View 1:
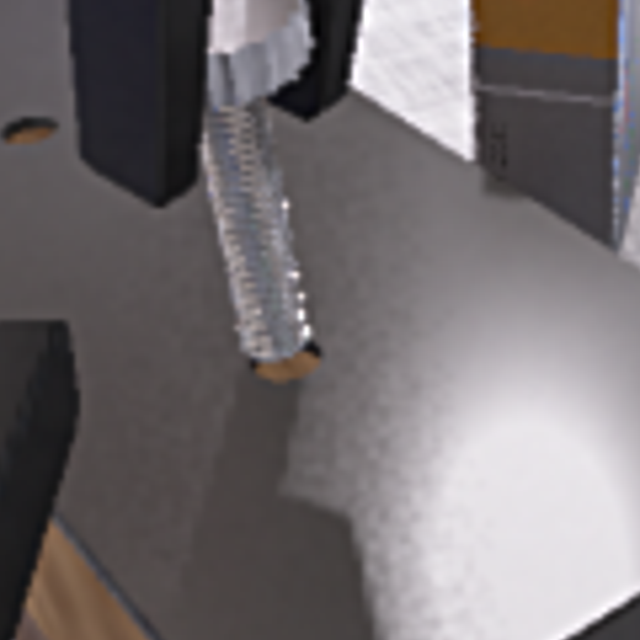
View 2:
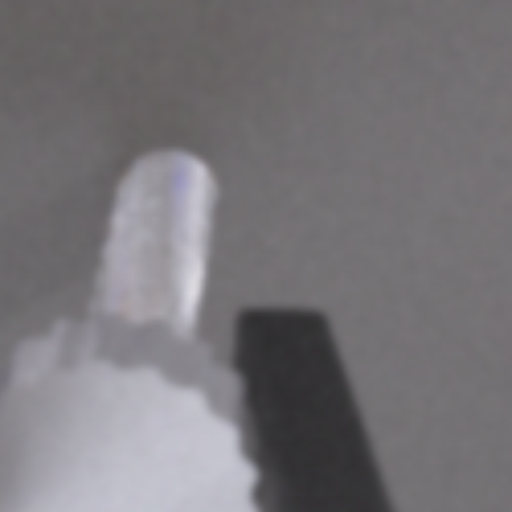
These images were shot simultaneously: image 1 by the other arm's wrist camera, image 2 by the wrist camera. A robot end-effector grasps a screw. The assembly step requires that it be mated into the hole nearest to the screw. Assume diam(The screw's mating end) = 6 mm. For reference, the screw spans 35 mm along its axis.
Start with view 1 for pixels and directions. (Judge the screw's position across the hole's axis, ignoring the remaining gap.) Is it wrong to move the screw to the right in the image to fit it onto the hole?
No

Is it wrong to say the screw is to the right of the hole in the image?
Yes

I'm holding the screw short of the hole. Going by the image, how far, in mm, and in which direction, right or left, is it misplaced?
0.8 mm, left

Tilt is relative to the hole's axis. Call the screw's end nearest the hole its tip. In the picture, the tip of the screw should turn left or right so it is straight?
left

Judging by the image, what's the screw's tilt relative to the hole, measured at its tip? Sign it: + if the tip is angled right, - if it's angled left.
2°

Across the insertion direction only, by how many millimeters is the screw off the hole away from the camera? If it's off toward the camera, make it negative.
+0.8 mm

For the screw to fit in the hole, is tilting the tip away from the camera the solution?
No
